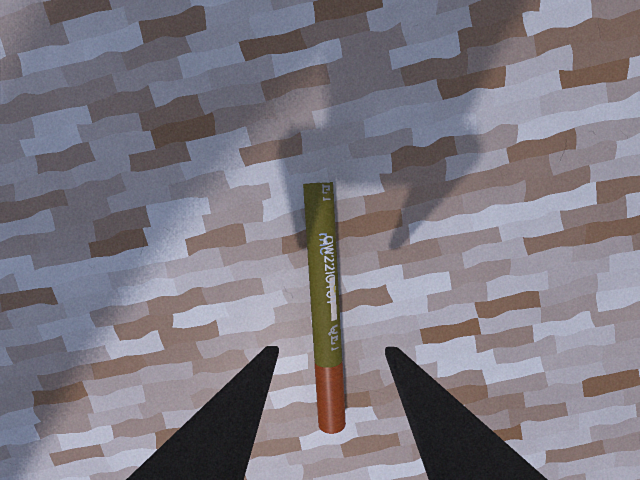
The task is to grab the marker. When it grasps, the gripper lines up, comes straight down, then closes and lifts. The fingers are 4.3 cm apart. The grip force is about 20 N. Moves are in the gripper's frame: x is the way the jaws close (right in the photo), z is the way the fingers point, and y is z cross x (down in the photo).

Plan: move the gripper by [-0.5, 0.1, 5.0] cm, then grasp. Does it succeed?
Yes.

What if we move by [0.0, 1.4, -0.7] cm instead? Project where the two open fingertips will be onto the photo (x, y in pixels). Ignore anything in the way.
[276, 394] and [387, 395]

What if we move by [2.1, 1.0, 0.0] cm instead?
[329, 373] and [434, 374]

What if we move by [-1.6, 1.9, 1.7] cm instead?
[250, 370] and [342, 371]

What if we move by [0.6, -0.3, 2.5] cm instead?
[299, 319] and [388, 320]

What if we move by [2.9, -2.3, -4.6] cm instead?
[366, 352] and [537, 354]

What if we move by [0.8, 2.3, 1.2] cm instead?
[300, 385] and [395, 386]

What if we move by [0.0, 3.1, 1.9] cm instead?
[285, 392] and [375, 393]

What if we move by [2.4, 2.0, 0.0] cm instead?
[336, 395] and [441, 396]
